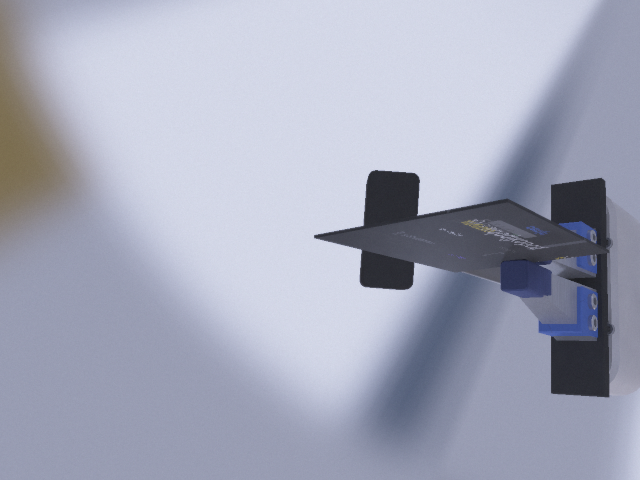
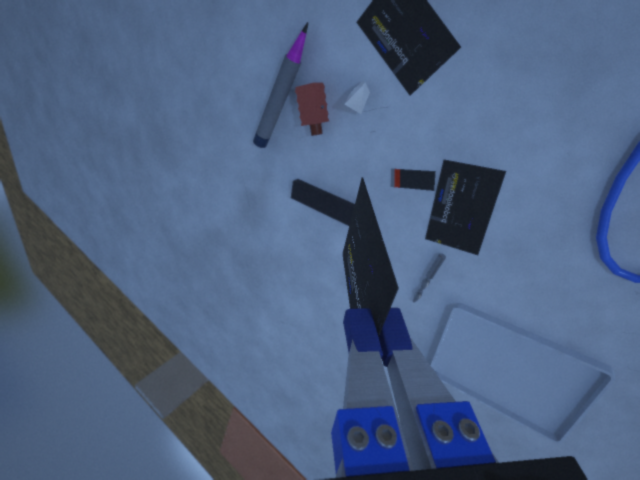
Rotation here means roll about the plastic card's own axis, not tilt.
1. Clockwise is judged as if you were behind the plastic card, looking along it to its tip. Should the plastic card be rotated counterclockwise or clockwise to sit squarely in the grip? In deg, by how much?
4 degrees counterclockwise

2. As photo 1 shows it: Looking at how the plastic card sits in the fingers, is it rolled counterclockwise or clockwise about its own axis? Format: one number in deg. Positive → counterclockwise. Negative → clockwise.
4

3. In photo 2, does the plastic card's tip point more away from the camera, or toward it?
Away
